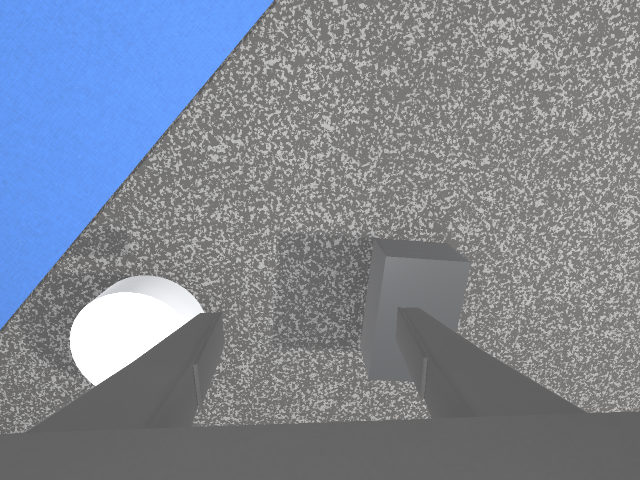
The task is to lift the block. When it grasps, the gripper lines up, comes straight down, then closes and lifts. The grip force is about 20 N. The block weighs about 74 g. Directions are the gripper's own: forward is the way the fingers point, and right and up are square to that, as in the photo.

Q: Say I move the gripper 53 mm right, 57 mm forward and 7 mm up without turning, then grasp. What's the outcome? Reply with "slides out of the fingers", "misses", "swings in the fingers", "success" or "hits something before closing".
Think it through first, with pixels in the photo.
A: Open fingertips: [356, 254] and [476, 251]
Their height above the table: 17 mm
Way in: clear.
The fingers overlap it by 13 mm from their tips.
Width at the pads: 40 mm
Once gripped, the pads press on it head-on.
Weight: about 74 g
Center of mass: [409, 309], 31 mm horizontally from the middle of where it's gripped
The pads can hold that.
Answer: success

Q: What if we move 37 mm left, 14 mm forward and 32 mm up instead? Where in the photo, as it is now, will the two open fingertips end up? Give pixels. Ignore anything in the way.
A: [117, 230] and [287, 226]
